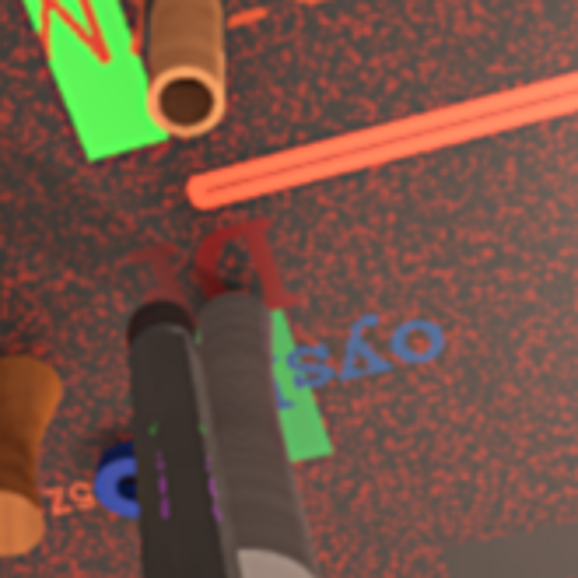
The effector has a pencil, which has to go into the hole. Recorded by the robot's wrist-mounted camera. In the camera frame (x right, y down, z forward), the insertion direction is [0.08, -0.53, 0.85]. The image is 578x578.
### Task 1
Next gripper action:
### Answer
Tilt the pencil's tail end 3° left and 17° away from the camera, pivoting on its leading end. Shift the pencil 3.0 mm right. Then slide it straight in.
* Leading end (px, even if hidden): [160, 329]
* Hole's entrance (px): [185, 102]
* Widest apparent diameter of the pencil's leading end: 54 px
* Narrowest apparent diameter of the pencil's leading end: 50 px
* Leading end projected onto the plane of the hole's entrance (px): [167, 103]
